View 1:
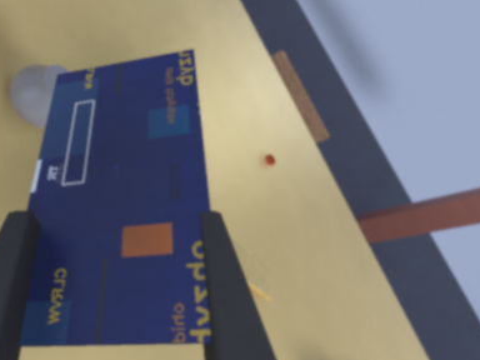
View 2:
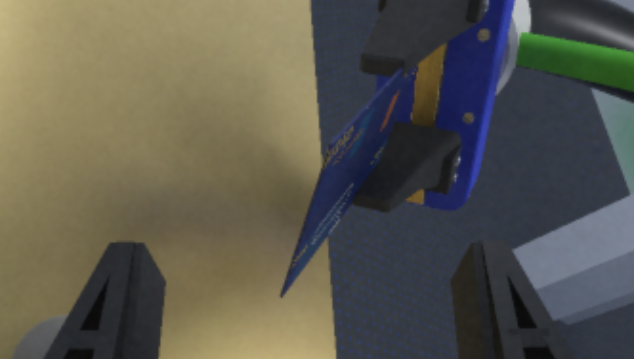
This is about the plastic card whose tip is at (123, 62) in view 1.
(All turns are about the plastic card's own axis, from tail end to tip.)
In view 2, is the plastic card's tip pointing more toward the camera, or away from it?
Toward
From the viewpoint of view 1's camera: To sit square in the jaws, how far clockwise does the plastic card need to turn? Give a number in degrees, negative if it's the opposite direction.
+16
